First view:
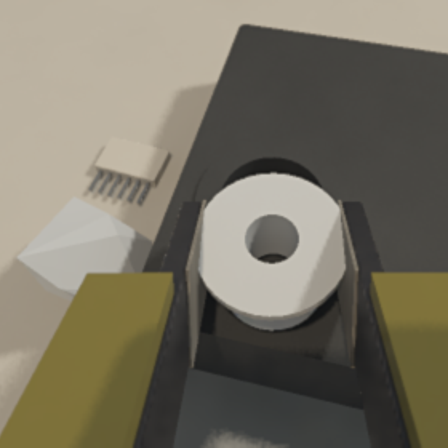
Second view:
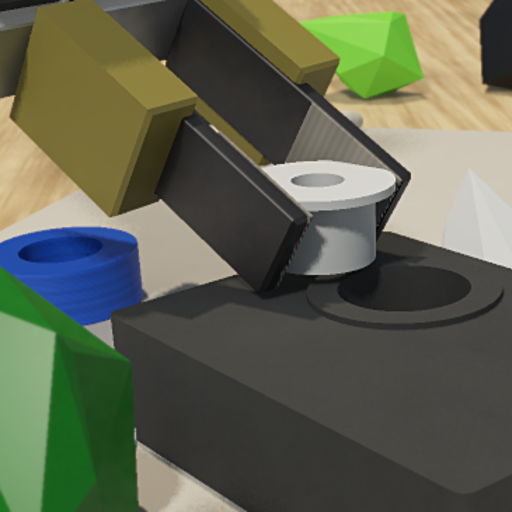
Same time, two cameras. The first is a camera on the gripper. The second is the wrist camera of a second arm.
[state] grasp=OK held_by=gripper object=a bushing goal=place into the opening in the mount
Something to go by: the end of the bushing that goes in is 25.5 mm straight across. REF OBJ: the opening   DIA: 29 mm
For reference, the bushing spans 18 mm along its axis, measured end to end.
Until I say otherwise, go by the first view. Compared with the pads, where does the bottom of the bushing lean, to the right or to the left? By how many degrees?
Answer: Right, 1°

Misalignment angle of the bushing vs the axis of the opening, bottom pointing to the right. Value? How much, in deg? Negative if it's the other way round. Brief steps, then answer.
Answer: Bottom at (273, 276)
10 mm back along its center line: (272, 255)
If it were straight, that would be at (273, 256)
The difference has a component of 0.7 px to the left
At about 4.35 px/mm, that's 0.7 / 4.35 = 0.2 mm
Its back end leans asin(0.2 / 10) = 1° that way, so its bottom points to the right
So: 1

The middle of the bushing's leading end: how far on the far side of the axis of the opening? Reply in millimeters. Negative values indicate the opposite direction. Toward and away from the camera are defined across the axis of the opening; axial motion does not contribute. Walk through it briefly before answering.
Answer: The first view: bottom at (273, 276), opening at (272, 200)
The second view: bottom at (319, 256), opening at (403, 287)
Let g be the gap along the axis, d the offset away from the first view's camera, and s the offset to the right in the first view
s ≈ 0.3 mm
In the first view it looks -17.9 mm out along the axis: 0.53 g + 0.85 d = -17.9
In the second view it looks 7.5 mm out along the axis: 0.94 g - 0.2 d - 0.28 s = 7.5
Solving: g = 3.2 mm, d = -23.0 mm
So: -23.0
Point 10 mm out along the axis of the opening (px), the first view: (272, 179)
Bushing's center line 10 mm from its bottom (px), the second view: (318, 214)
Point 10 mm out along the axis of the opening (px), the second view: (402, 243)
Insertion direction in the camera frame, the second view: [0.06, 0.93, 0.37]
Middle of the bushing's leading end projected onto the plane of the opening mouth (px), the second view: (320, 269)
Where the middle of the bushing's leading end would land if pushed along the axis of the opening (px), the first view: (273, 282)
